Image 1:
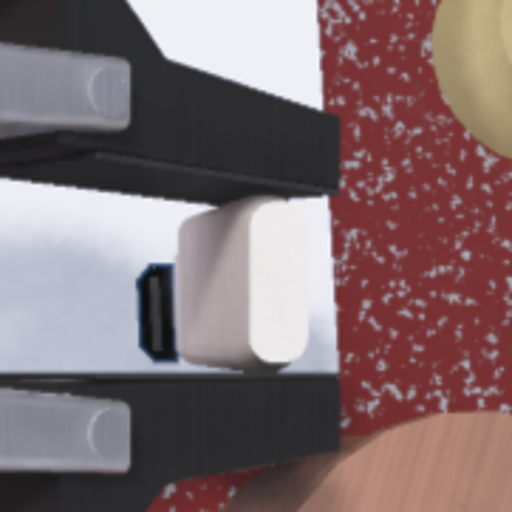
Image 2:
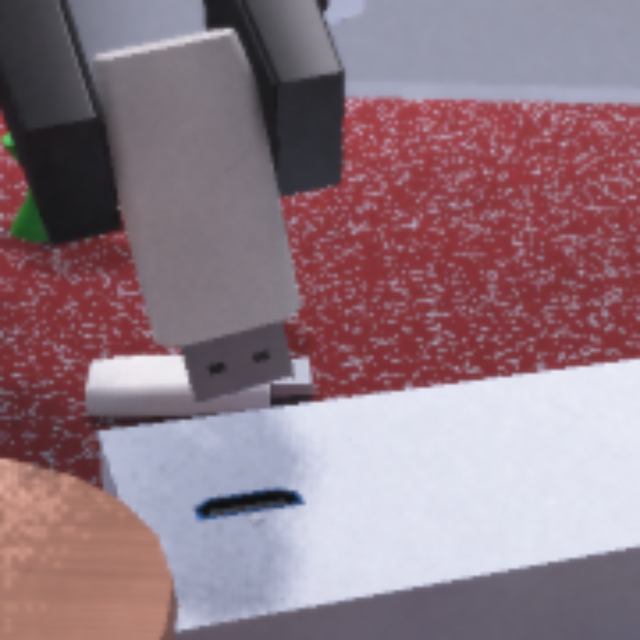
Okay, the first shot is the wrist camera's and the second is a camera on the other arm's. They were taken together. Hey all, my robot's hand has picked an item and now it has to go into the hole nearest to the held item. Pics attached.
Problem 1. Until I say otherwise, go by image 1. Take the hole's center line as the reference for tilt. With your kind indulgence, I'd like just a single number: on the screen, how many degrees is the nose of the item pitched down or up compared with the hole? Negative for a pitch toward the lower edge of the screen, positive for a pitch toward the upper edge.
+9°
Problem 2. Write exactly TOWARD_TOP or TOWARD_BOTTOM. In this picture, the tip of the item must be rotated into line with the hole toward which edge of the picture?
TOWARD_BOTTOM
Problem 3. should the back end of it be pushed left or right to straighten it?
right
